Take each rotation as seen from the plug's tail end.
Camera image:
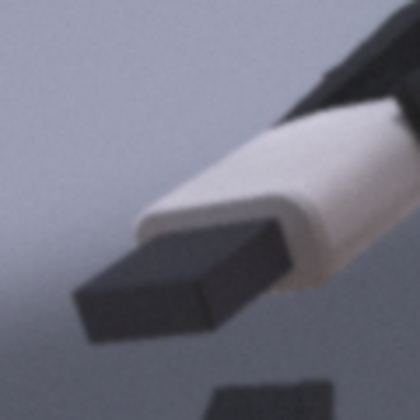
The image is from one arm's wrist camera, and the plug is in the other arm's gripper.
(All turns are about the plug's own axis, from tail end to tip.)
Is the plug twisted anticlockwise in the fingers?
Yes

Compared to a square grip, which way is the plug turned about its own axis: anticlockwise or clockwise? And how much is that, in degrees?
16° anticlockwise
